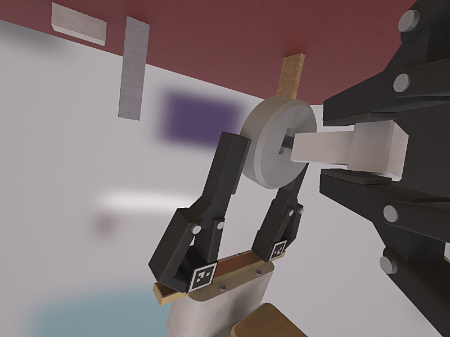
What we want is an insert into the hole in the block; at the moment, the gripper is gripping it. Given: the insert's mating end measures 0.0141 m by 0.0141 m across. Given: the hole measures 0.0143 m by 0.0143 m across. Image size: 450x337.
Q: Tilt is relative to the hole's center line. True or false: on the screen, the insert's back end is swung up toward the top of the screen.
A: True
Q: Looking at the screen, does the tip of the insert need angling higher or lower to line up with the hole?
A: Higher
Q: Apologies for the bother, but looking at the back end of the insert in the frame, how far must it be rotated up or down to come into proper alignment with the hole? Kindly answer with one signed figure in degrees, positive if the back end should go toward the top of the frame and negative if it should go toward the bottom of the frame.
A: -16°
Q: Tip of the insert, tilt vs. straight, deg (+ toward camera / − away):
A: -6°
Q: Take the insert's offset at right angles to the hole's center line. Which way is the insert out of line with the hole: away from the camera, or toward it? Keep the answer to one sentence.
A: It is out of line away from the camera.
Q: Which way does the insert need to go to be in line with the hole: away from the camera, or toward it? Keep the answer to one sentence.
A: It needs to go toward the camera.
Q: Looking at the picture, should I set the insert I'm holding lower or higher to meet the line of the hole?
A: higher
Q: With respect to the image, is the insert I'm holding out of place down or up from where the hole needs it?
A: down
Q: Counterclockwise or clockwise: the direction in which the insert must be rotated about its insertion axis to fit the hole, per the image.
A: counterclockwise
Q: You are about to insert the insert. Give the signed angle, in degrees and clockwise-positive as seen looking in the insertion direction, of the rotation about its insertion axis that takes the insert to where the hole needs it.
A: -7°
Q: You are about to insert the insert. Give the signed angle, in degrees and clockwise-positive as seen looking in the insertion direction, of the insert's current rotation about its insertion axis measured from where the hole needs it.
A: +7°
